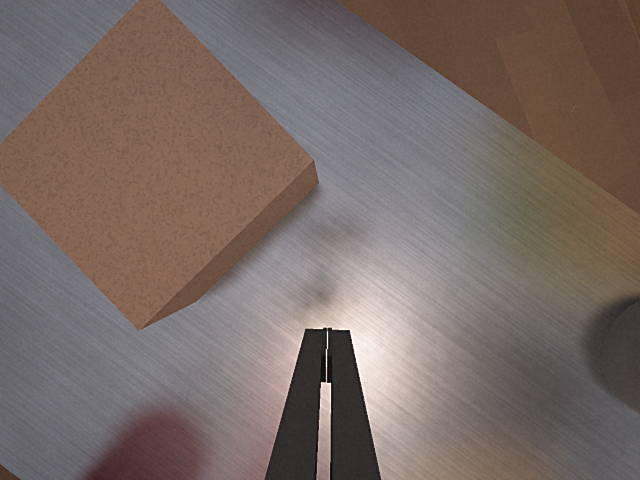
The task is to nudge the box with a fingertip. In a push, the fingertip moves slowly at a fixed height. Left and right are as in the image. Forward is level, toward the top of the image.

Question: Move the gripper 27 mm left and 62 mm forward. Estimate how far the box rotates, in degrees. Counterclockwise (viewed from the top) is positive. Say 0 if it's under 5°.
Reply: 16

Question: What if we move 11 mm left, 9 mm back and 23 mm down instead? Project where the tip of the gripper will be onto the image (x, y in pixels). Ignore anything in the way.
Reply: [305, 342]

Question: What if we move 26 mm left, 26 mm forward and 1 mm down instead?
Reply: [263, 276]
